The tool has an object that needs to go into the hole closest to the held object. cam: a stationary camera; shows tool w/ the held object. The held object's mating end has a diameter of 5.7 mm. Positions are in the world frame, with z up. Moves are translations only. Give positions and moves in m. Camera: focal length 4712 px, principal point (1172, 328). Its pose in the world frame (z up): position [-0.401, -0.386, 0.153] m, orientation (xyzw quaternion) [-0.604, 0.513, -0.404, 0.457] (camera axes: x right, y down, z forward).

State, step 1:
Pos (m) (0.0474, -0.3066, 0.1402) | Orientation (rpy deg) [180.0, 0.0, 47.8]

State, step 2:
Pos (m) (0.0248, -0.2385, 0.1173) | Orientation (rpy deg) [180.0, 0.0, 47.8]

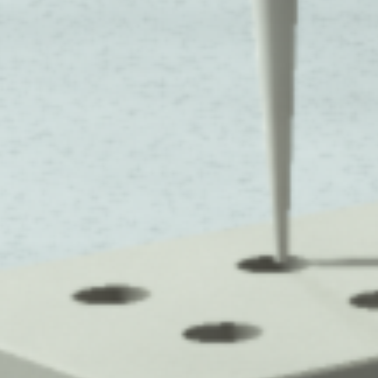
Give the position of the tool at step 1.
(0.0474, -0.3066, 0.1402)
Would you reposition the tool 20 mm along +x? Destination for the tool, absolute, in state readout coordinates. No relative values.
(0.0448, -0.2385, 0.1173)
